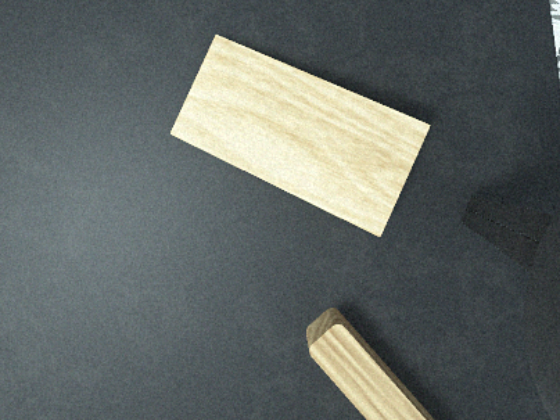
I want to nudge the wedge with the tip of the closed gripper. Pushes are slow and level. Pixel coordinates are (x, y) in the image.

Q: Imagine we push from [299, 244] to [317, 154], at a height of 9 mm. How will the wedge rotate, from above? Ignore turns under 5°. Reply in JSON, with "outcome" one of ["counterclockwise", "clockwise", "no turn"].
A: {"outcome": "no turn"}
